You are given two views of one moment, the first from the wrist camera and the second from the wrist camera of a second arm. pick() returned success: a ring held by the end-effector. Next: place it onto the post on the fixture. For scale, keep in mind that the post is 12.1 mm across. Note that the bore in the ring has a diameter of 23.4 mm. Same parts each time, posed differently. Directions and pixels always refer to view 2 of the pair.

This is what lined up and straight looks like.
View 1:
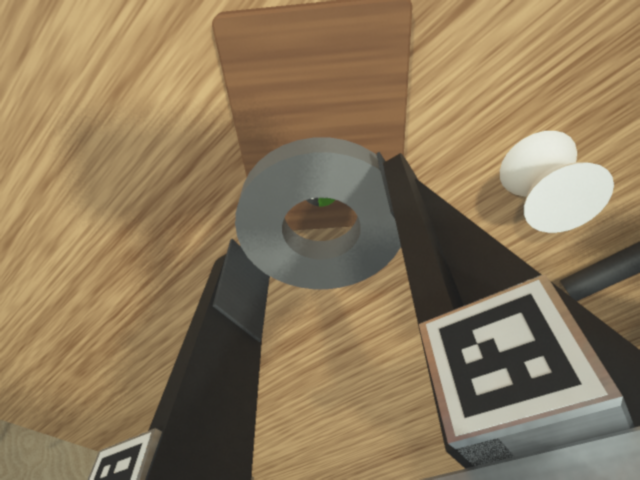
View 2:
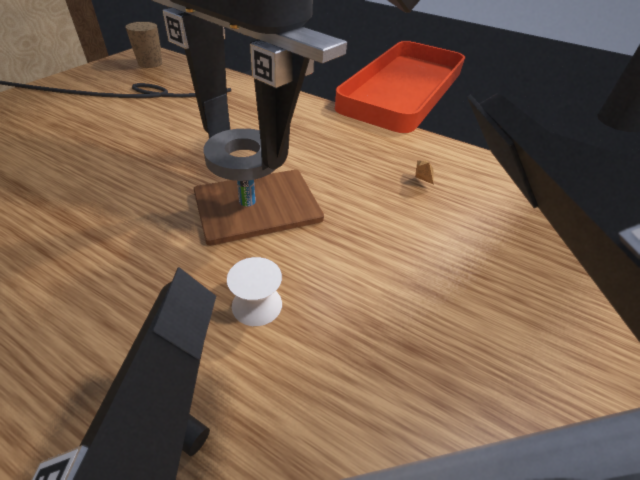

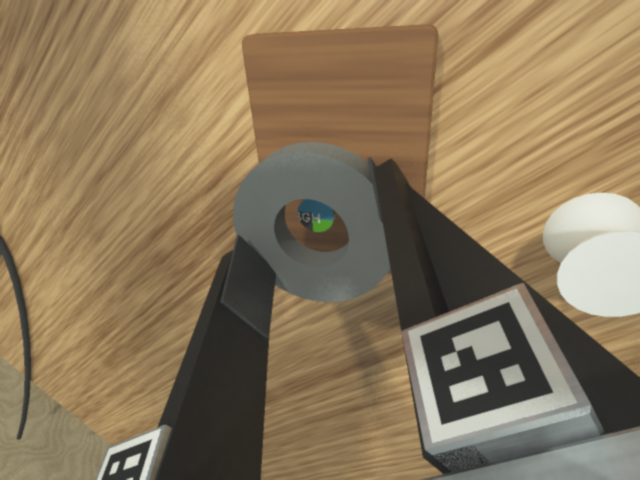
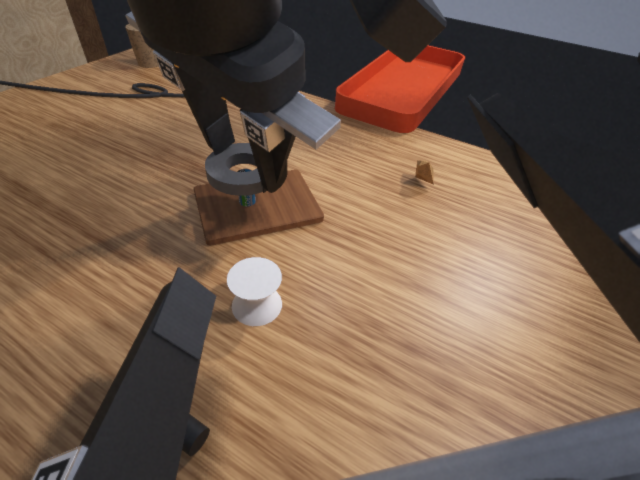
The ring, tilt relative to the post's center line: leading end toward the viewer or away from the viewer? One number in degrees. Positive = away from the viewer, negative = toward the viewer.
0

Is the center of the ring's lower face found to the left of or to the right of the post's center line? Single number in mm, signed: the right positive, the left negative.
-0.6

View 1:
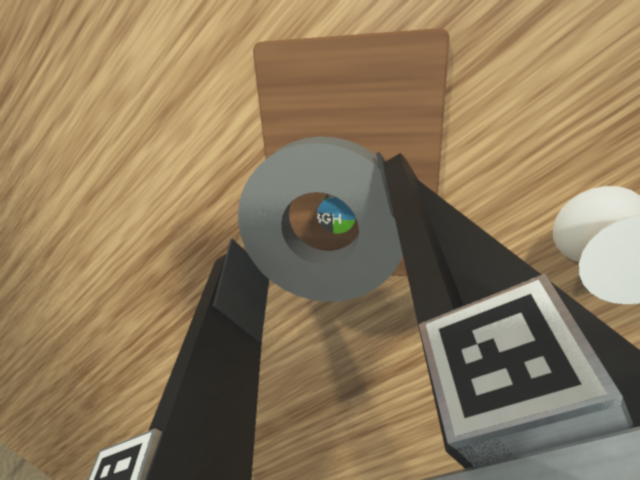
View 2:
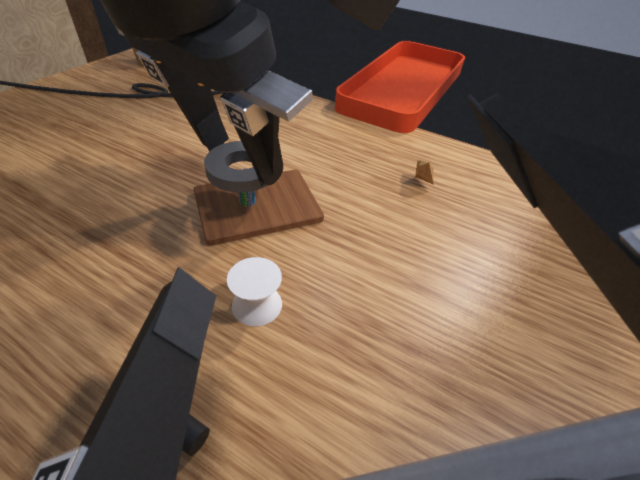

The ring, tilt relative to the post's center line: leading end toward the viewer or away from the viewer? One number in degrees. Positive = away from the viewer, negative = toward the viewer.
0

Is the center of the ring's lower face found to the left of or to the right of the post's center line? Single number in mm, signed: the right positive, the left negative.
-1.3

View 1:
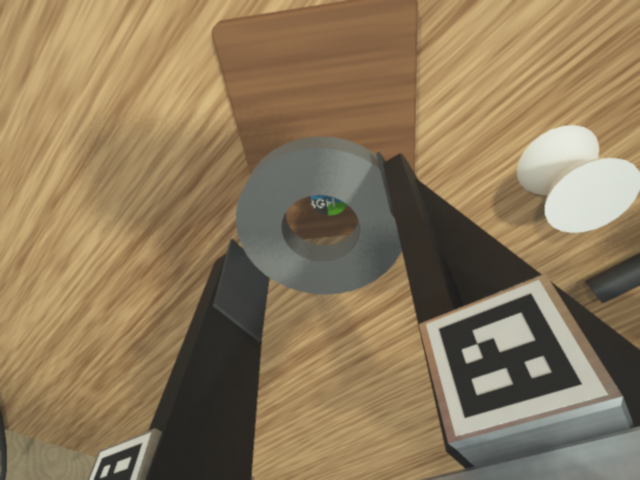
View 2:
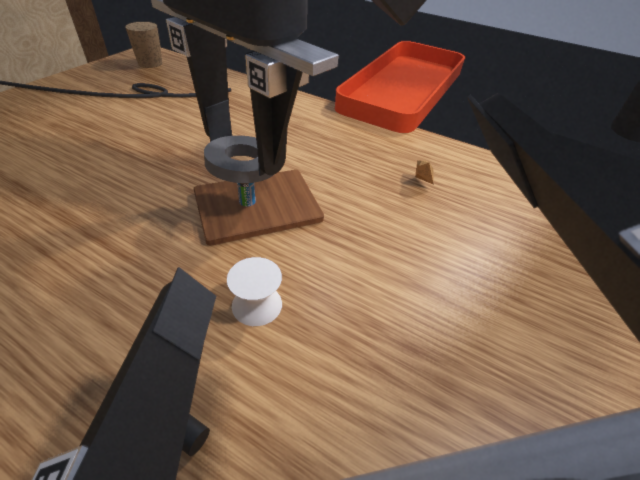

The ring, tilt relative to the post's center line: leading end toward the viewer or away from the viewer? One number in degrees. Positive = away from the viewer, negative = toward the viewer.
-4

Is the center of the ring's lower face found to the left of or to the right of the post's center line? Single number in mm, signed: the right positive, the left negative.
-1.2

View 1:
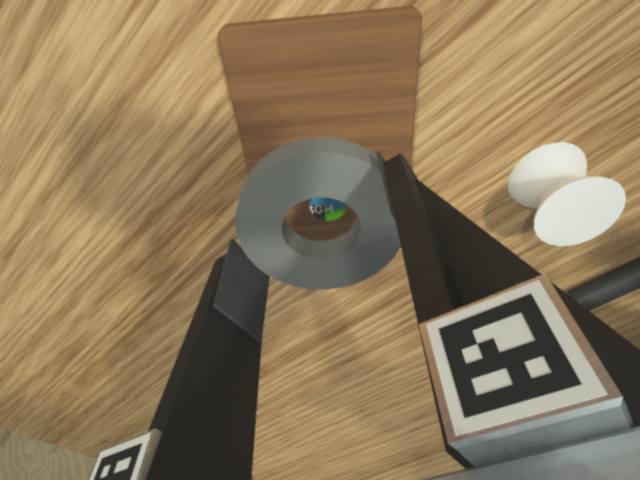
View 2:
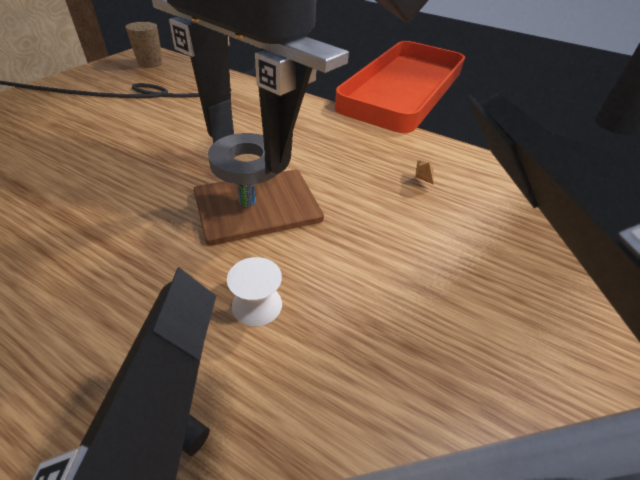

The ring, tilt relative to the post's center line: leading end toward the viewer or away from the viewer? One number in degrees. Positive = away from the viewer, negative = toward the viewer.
0

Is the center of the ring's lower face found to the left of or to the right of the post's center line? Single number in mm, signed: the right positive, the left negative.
2.2

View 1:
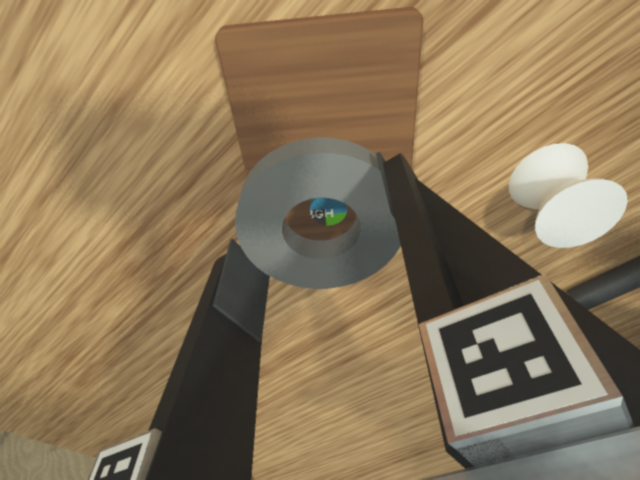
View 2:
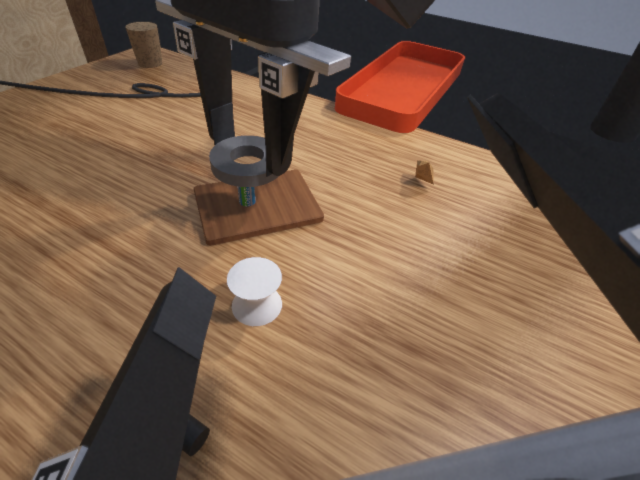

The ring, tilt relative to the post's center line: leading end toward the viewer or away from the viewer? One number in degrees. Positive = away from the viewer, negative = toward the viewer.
0

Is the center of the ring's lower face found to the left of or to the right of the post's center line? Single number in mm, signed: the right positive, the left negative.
2.6
